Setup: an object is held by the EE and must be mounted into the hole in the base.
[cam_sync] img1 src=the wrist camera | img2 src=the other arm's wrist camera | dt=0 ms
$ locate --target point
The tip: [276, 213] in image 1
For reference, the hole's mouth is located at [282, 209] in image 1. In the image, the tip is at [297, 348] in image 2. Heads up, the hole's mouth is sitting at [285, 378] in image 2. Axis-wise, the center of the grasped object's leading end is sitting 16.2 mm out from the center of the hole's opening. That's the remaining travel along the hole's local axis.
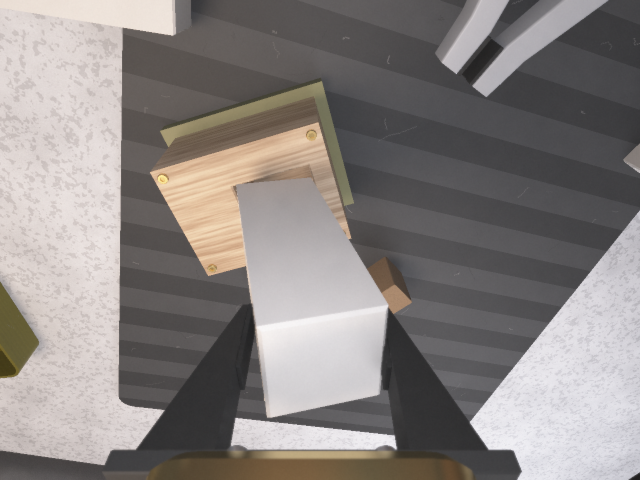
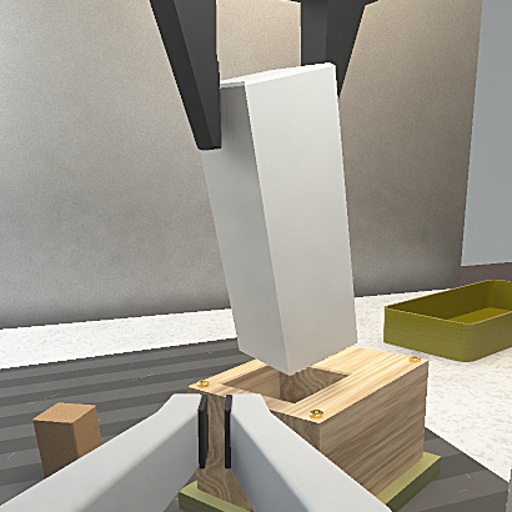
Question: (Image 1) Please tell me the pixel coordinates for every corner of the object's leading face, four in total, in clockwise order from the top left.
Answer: [238, 185], [308, 178], [309, 238], [245, 246]

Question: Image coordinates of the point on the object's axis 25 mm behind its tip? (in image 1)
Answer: [282, 234]

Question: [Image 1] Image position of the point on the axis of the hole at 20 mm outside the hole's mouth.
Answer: [281, 226]

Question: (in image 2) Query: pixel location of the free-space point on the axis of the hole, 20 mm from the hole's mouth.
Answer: [284, 339]

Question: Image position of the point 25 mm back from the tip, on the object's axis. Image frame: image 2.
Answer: [290, 299]

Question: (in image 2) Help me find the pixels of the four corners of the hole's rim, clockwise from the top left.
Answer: [219, 383], [278, 358], [350, 373], [294, 402]

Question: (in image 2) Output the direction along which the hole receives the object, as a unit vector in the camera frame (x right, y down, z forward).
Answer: [0.05, 0.92, 0.39]

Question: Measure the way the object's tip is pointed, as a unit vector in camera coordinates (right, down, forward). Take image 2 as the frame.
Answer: [0.16, 0.84, 0.52]

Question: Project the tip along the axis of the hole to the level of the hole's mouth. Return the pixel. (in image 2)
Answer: [298, 380]

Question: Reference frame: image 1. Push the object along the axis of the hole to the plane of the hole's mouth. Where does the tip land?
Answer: [277, 200]

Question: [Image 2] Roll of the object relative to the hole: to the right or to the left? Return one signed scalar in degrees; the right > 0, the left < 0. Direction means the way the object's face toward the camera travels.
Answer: -16

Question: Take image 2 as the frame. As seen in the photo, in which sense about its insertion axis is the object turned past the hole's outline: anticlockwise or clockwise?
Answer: clockwise

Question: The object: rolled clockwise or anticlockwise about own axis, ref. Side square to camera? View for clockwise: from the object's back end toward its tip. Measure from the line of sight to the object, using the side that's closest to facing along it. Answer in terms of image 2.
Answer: anticlockwise

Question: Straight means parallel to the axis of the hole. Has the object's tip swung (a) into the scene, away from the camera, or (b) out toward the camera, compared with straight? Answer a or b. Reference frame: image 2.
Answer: a

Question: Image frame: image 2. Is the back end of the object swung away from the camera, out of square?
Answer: No

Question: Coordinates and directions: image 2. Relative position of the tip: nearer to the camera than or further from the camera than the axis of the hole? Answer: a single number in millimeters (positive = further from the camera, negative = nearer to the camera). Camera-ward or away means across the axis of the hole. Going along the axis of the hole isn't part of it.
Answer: -4

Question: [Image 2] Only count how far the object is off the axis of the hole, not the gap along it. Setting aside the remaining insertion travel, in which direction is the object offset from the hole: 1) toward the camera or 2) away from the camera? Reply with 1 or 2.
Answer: 1

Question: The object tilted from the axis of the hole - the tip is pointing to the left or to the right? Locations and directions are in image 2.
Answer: right

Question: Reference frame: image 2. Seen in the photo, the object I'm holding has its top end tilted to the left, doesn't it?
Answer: Yes

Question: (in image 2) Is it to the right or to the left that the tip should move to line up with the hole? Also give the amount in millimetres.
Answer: 6 mm left

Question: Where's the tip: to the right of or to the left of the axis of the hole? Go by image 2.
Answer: right
